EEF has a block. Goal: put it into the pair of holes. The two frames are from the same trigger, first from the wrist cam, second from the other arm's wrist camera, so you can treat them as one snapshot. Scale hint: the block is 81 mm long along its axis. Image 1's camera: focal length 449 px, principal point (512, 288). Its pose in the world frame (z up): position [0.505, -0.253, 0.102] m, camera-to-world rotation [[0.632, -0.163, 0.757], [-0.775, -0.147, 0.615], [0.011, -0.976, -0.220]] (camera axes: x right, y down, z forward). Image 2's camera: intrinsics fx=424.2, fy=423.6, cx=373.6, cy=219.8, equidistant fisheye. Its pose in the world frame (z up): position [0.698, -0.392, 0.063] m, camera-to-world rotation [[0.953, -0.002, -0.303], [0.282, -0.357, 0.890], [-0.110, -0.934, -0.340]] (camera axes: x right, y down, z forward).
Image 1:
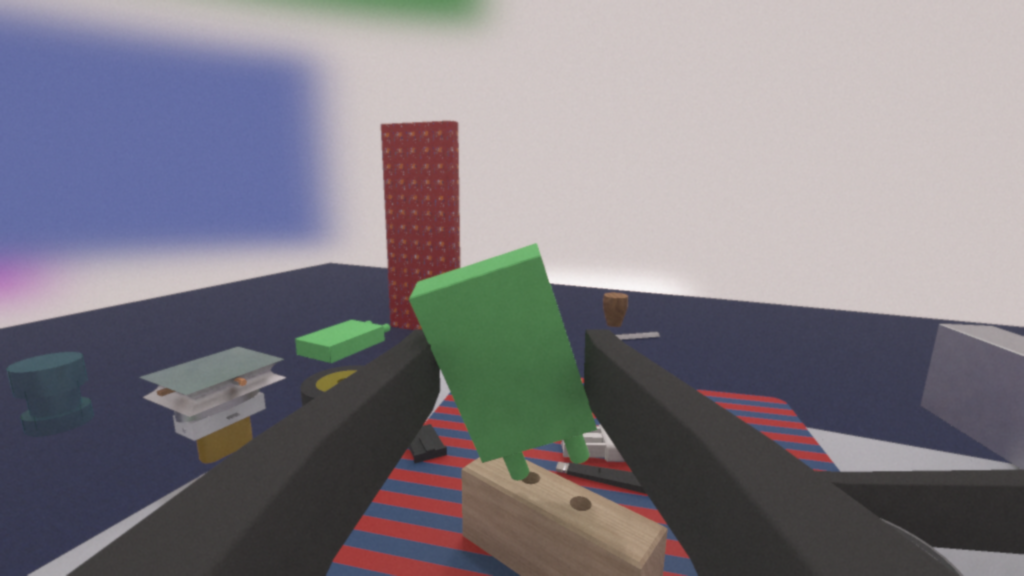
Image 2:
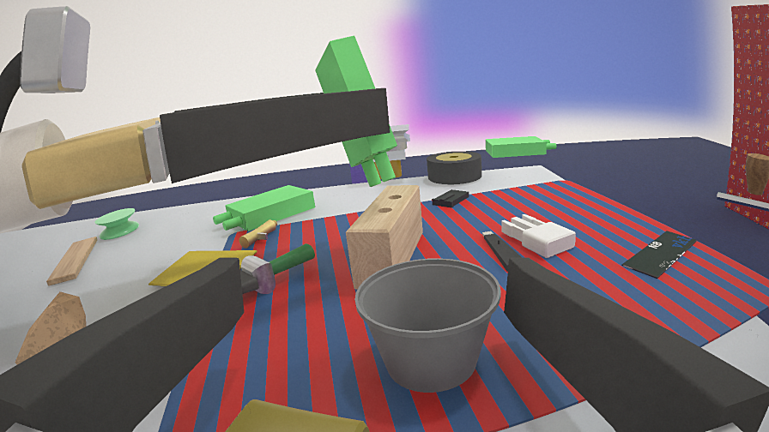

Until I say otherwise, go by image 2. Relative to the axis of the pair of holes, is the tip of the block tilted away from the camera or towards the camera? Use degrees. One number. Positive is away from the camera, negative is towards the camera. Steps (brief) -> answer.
If it were straight, the block would be seen about 75° from end-on
It's seen about 90° from end-on
Its tail end leans 90 - 75 = 15° away from the camera, so its tip points towards the camera
Final answer: -15
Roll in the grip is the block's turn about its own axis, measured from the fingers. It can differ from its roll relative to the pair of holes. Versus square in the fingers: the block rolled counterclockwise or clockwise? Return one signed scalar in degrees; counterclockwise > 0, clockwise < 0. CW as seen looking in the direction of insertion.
2
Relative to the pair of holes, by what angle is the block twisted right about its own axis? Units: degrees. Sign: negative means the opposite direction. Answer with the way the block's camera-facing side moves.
40
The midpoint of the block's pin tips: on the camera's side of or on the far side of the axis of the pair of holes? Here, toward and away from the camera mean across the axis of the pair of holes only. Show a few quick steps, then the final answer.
Image 2: tip at (382, 182), pair of holes at (390, 203)
Image 1: tip at (550, 465), pair of holes at (554, 490)
Let g be the gap along the axis, d the offset away from image 2's camera, and s the offset to the right in image 2
s ≈ -3.2 mm
In image 2 it looks 12.0 mm out along the axis: 0.95 g + 0.31 d = 12.0
In image 1 it looks -1.9 mm across the axis (right is positive): -0.96 d + 0.28 s = -1.9
Solving: g = 12.3 mm, d = 1.0 mm
Final answer: far side
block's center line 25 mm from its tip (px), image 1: (529, 412)
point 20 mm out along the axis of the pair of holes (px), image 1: (556, 443)
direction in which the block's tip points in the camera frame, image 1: [0.32, 0.89, 0.33]
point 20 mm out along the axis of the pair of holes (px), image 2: (386, 169)
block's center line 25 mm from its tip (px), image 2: (366, 141)
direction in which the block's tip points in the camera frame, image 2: [0.35, 0.93, 0.07]
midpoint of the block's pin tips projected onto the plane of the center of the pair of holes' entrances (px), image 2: (384, 203)
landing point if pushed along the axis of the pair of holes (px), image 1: (549, 494)
